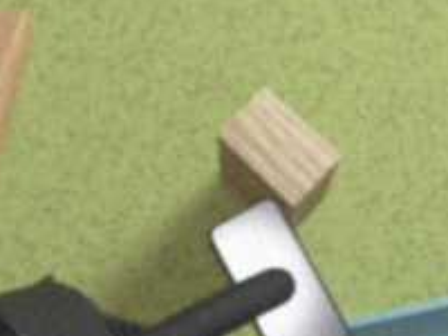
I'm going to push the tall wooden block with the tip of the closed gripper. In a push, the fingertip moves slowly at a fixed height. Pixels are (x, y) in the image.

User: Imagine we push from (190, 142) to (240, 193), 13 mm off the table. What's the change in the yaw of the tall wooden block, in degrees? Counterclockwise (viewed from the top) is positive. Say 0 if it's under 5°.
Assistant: 26
